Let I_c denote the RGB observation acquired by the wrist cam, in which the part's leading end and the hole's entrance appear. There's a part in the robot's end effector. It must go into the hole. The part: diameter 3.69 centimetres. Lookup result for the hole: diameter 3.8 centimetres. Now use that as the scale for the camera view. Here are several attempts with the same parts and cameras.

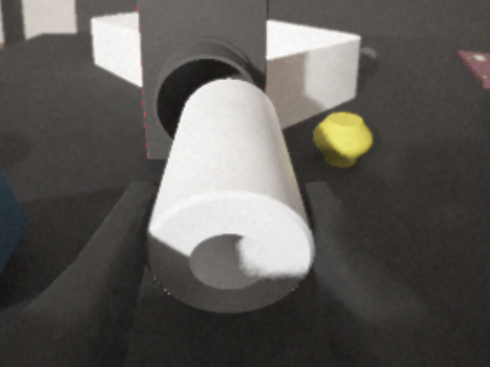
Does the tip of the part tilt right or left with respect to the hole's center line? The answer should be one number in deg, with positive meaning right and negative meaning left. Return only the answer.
5.1
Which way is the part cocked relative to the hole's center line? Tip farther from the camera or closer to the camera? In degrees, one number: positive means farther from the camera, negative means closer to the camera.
0.9
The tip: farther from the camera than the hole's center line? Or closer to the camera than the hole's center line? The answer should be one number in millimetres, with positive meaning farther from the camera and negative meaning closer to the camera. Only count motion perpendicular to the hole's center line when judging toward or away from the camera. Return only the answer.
8
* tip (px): (229, 124)
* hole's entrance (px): (205, 106)
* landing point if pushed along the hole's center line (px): (228, 122)

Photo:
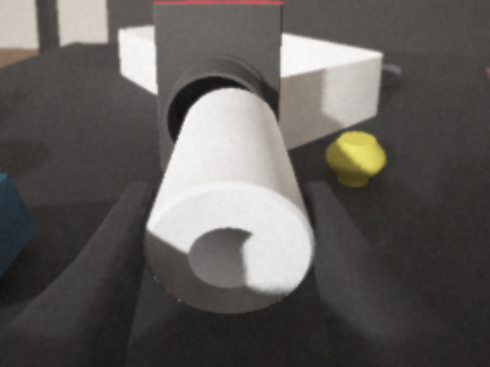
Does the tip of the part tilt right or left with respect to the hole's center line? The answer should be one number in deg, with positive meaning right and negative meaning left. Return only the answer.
0.5
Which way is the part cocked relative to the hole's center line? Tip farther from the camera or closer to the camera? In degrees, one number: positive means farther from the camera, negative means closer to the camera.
2.6
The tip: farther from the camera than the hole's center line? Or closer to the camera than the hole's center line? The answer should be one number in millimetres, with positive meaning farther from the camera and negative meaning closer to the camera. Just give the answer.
4
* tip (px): (230, 134)
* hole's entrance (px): (215, 123)
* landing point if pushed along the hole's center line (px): (230, 132)

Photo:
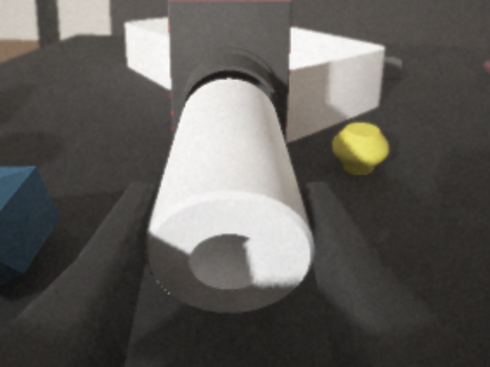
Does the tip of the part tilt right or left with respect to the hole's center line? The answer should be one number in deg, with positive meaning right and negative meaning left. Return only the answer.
0.0
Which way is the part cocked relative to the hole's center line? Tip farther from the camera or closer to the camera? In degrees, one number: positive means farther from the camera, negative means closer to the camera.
0.0
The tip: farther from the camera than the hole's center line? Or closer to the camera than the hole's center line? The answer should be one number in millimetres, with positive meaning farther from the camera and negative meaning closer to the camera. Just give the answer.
0
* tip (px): (229, 124)
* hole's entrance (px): (229, 114)
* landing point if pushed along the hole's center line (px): (229, 114)

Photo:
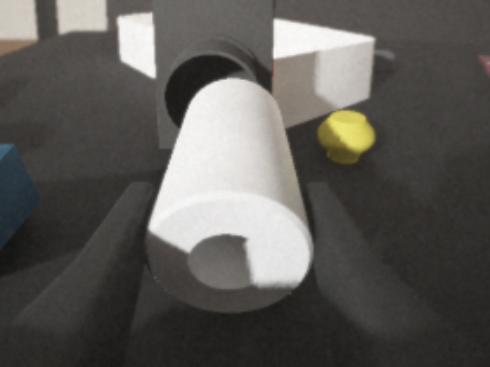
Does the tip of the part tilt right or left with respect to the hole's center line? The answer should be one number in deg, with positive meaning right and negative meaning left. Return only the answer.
1.5
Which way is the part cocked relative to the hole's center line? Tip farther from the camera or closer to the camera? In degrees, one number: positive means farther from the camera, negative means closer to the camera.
-0.2
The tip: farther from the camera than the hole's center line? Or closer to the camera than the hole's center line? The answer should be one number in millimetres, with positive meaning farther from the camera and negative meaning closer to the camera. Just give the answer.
5
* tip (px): (233, 124)
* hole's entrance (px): (210, 99)
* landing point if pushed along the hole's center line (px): (233, 112)

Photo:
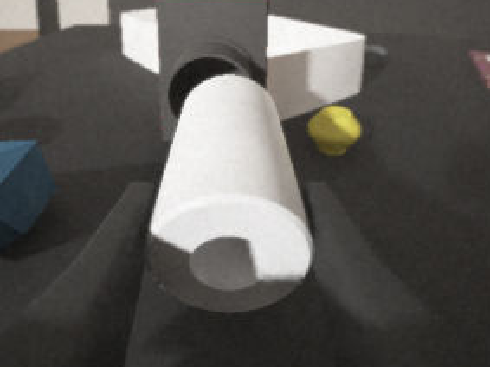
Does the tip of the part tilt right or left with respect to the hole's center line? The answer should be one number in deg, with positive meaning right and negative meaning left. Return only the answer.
0.1
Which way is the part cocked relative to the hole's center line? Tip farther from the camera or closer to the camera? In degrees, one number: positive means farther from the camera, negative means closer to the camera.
0.0
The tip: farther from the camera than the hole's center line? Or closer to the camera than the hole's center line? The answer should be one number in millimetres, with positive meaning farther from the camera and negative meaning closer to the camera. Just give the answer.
-2
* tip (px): (229, 121)
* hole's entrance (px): (209, 97)
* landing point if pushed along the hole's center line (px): (229, 94)

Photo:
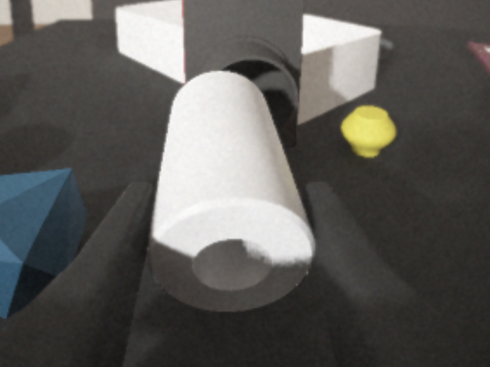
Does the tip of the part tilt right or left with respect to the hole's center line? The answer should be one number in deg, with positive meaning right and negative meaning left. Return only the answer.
1.1
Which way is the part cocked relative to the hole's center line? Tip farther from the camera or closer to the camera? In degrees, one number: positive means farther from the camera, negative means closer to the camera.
-0.1
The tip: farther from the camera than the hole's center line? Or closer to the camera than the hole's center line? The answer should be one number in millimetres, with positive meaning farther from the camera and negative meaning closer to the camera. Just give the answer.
-3
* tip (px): (219, 116)
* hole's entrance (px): (250, 103)
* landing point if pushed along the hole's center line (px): (218, 103)

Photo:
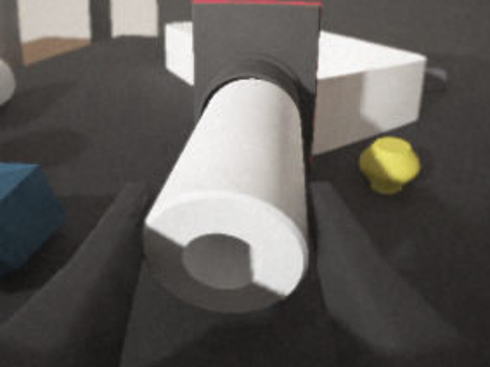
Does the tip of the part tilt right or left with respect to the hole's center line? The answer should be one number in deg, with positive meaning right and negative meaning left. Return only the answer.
-0.2
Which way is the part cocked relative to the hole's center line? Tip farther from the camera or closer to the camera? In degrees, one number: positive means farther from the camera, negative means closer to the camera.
-0.7
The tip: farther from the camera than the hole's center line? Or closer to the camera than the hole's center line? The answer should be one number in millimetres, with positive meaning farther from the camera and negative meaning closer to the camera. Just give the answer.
-1
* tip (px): (252, 125)
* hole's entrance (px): (247, 123)
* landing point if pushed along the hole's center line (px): (252, 122)

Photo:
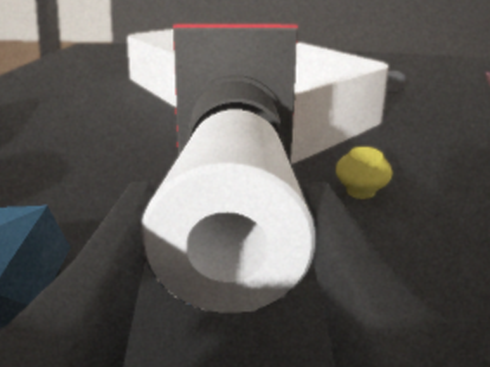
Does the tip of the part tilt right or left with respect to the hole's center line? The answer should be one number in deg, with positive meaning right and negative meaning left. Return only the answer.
1.7
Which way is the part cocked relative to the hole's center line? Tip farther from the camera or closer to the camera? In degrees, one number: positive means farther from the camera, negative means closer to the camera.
13.1
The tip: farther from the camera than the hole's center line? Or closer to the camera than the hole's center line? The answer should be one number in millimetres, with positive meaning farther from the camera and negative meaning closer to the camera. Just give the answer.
0
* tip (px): (235, 156)
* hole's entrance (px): (235, 144)
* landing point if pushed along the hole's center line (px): (235, 145)
